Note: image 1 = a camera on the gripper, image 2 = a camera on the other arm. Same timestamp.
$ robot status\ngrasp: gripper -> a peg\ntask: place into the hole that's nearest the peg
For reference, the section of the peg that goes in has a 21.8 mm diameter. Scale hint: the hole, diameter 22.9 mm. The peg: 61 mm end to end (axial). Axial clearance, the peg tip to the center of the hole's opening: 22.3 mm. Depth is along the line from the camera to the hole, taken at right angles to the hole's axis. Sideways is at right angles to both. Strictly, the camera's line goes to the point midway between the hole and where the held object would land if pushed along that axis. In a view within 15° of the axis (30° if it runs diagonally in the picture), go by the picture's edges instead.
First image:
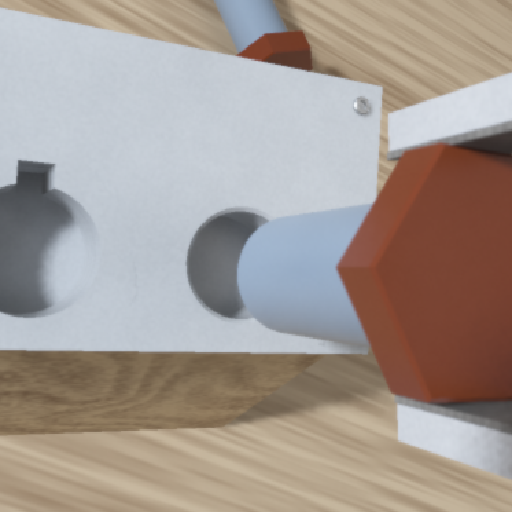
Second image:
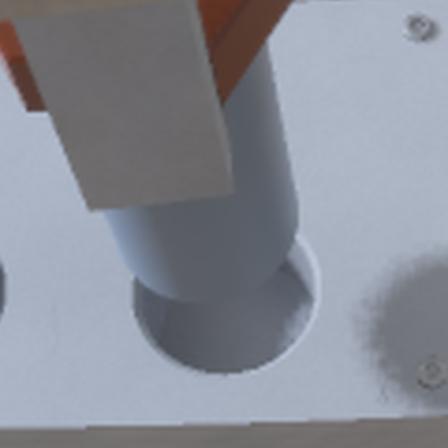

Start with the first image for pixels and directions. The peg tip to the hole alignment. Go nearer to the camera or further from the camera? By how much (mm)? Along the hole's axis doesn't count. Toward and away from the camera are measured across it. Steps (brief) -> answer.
The first image: leading end at (288, 275), hole at (243, 265)
The second image: leading end at (207, 224), hole at (226, 288)
Let g be the gap along the axis, d the offset away from the first image's camera, and s the offset downward in the first image
s ≈ 2.0 mm
In the first image it looks 8.3 mm out along the axis: 0.35 g + 0.94 d - 0.02 s = 8.3
In the second image it looks 7.7 mm out along the axis: 0.43 g - 0.19 d - 0.88 s = 7.7
Solving: g = 22.3 mm, d = 0.6 mm
Answer: 0.6 mm nearer
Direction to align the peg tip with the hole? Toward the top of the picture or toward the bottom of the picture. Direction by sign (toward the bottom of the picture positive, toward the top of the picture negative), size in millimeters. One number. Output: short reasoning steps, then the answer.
Leading end at (288, 275), hole at (243, 265)
Gap along the axis ≈ 22.3 mm
Pushed straight in, it lands at (246, 274)
Its miss has a component of 9.4 px toward the bottom of the picture
Scale that way ≈ 4.75 px/mm
Offset = 9.4 / 4.75 = 2.0 mm
Answer: -2.0
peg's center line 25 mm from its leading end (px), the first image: (352, 275)
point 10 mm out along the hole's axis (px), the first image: (261, 264)
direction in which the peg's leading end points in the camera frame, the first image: [-0.50, -0.01, 0.87]
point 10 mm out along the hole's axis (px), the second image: (216, 255)
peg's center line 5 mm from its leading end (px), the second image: (202, 205)
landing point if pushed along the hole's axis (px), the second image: (231, 302)
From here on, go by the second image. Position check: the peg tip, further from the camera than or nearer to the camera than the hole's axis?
nearer
